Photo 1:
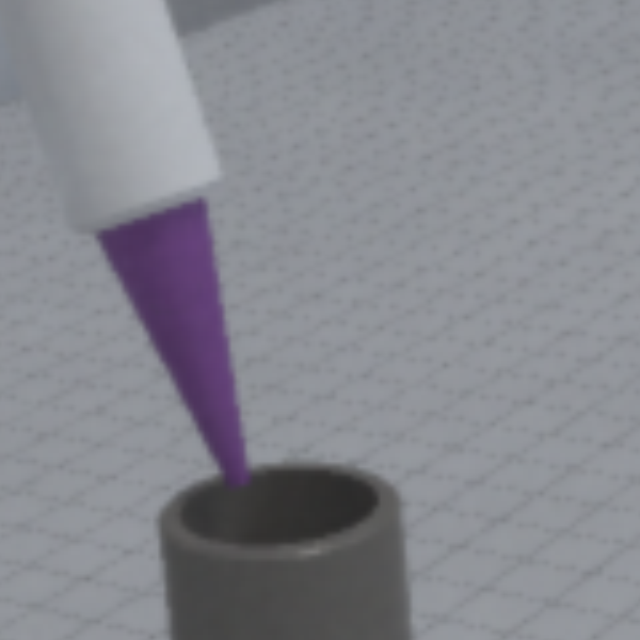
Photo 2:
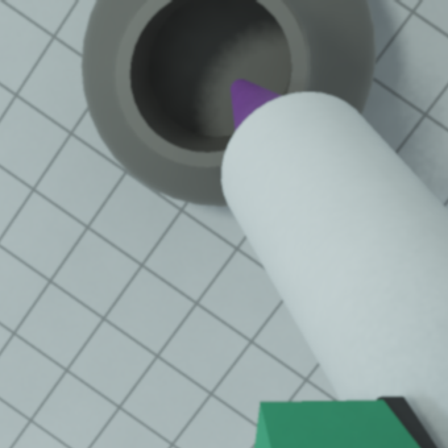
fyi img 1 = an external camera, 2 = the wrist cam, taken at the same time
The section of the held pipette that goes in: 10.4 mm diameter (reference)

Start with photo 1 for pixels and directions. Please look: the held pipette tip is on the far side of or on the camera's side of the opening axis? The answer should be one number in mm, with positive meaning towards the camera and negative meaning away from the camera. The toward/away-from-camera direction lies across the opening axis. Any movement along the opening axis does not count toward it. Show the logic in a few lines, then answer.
Tip at [239, 484], opening at [278, 506]
Gap along the axis ≈ 1.6 mm
Pushed straight in, it lands at [241, 501]
Its miss has a component of 8.6 px away from the camera
Scale that way ≈ 4.29 px/mm
Offset = 8.6 / 4.29 = 2.0 mm
=> -2.0
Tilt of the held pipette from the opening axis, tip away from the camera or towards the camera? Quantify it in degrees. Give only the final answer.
towards, 15°
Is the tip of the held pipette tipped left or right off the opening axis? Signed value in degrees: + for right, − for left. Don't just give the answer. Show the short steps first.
Tip at [239, 484]
30 mm back along its center line: [131, 161]
If it were straight, that would be at [207, 157]
The difference has a component of 77.3 px left
At about 11.53 px/mm, that's 77.3 / 11.53 = 6.7 mm
Its rear end leans asin(6.7 / 30) = 13° that way, so its tip points right
=> 13
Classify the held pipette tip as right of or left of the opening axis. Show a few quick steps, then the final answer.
Tip at [239, 484], opening at [278, 506]
Gap along the axis ≈ 1.6 mm
Pushed straight in, it lands at [241, 501]
Its miss has a component of 37.1 px left
Scale that way ≈ 11.36 px/mm
Offset = 37.1 / 11.36 = 3.3 mm
=> left
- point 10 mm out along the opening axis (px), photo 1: [268, 399]
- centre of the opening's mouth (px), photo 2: [209, 71]
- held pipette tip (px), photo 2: [240, 88]
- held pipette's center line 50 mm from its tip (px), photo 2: [369, 265]
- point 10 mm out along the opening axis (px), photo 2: [205, 74]
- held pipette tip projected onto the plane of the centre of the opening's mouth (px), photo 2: [240, 87]
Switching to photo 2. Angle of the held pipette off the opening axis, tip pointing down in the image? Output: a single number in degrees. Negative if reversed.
-14
